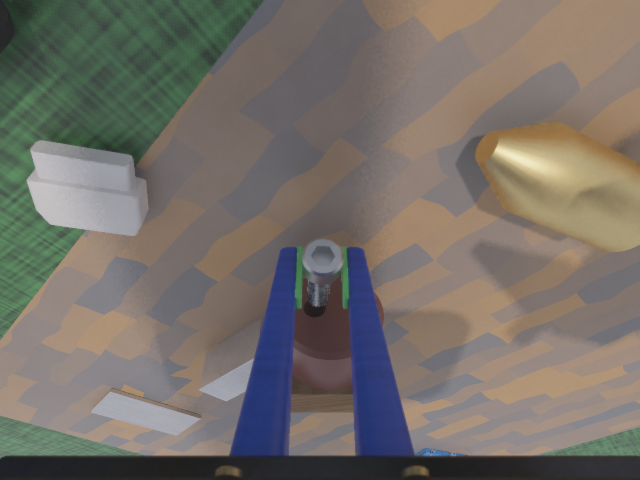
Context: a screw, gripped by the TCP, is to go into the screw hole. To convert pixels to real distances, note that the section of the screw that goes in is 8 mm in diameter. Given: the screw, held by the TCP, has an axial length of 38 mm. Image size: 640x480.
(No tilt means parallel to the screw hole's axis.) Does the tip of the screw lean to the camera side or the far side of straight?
It leans to the far side, by 20°.

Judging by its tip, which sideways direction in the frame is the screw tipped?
Left

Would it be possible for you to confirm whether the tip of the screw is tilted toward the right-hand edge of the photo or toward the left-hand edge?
It is tilted toward the left-hand edge.

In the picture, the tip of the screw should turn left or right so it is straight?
right

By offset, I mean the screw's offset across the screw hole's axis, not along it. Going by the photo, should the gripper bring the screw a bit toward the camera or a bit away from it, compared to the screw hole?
A bit toward the camera, 2.8 mm.

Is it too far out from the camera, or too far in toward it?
Too far out from the camera, 2.8 mm.

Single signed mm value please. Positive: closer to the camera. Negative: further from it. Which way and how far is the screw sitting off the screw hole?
-2.8

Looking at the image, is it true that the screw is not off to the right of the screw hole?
No
